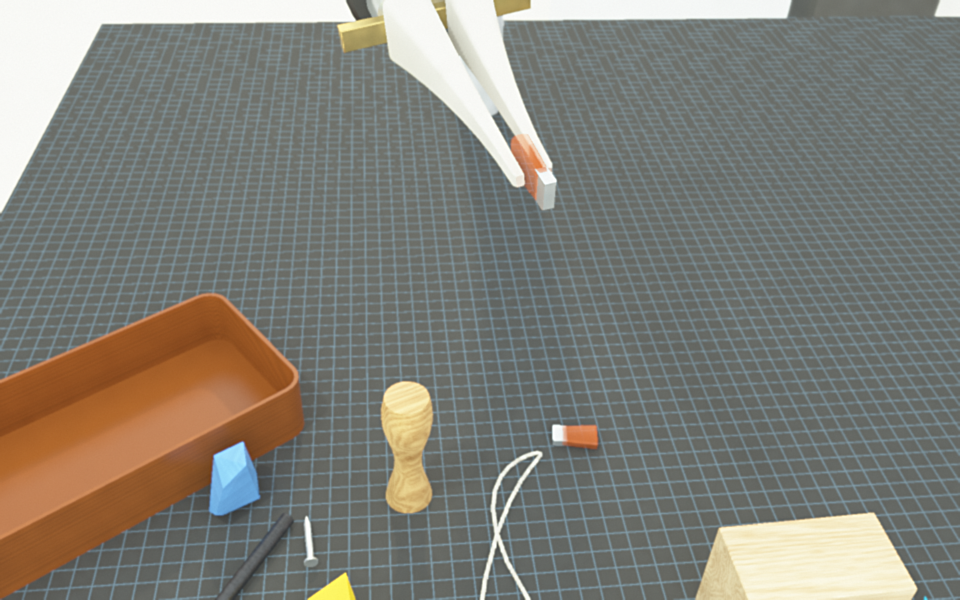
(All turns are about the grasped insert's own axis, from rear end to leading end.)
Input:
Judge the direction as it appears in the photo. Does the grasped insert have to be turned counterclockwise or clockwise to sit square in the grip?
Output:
Counterclockwise

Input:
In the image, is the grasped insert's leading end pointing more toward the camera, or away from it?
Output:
Toward

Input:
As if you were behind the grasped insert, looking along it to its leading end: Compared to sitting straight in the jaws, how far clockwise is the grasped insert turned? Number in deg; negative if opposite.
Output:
-4
